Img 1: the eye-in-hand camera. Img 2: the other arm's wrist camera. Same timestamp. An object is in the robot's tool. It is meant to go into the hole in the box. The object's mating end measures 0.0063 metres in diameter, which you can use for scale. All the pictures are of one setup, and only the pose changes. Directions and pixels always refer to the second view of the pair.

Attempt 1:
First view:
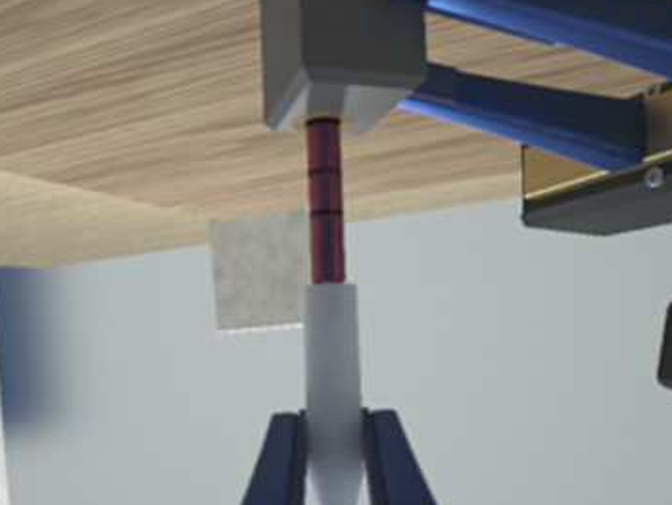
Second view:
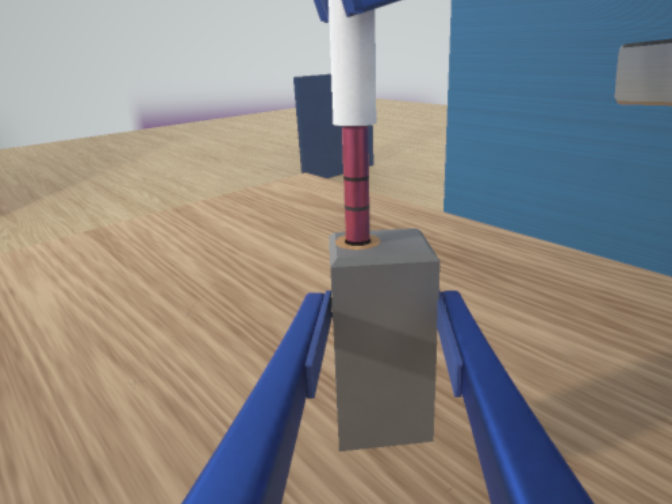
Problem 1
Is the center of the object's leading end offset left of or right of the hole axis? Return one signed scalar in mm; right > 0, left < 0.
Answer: 0
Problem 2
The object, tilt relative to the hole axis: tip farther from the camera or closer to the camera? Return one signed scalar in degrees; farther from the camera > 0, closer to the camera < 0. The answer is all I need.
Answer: 0
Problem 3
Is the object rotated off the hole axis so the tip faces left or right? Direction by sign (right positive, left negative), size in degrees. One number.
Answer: 0

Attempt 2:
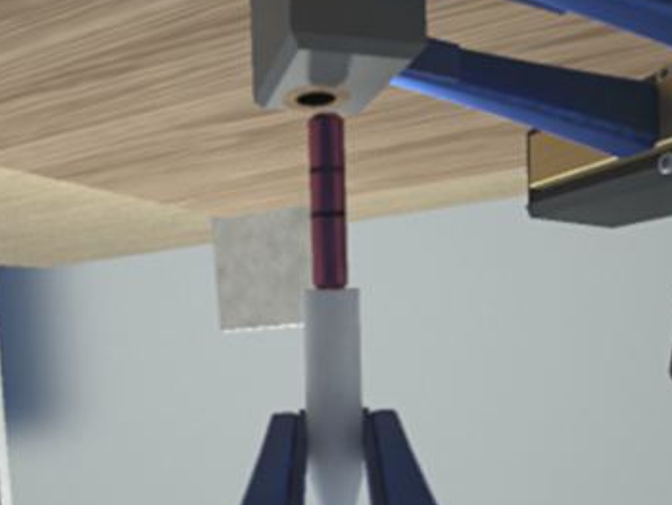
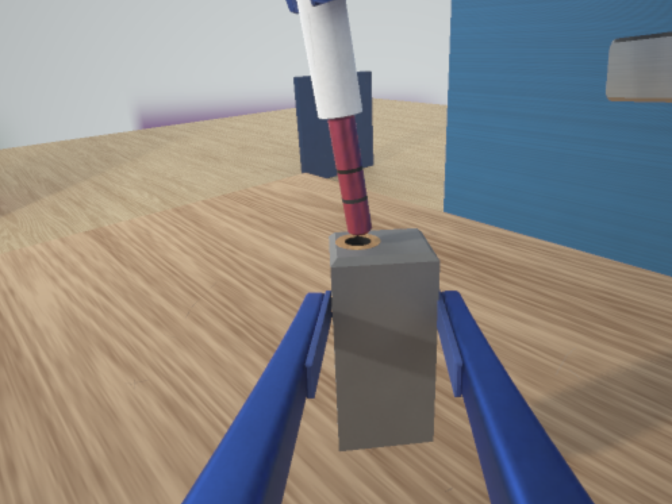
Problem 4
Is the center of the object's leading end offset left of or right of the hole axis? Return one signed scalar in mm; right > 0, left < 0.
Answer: +1
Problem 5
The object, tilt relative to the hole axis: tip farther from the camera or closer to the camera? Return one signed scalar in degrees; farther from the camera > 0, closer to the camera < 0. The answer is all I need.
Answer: +3
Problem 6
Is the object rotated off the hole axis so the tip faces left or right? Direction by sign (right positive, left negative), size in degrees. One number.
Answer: +8

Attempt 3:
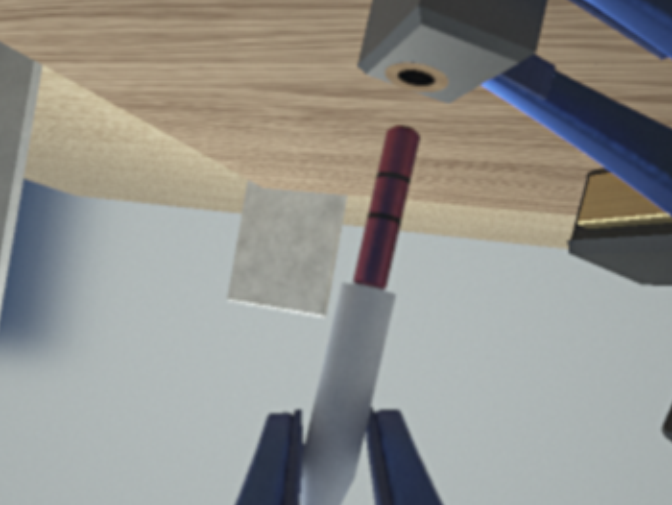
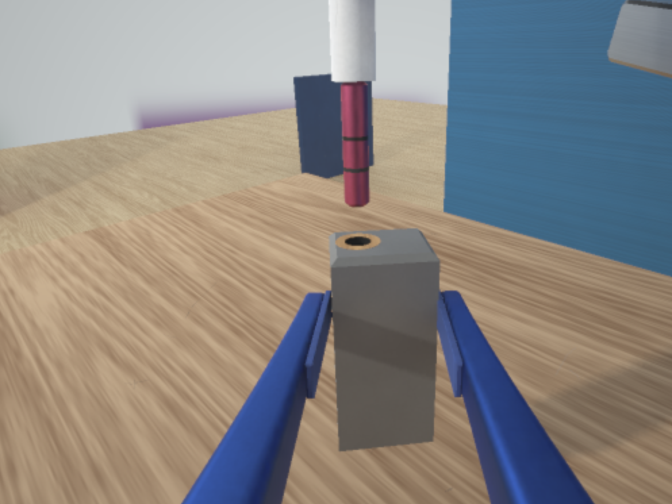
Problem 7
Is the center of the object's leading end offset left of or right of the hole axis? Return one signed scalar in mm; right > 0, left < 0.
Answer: 0
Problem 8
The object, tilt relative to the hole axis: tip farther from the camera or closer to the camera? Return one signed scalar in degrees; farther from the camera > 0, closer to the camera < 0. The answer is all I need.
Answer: 0
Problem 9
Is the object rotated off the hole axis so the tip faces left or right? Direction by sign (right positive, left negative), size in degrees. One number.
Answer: 0
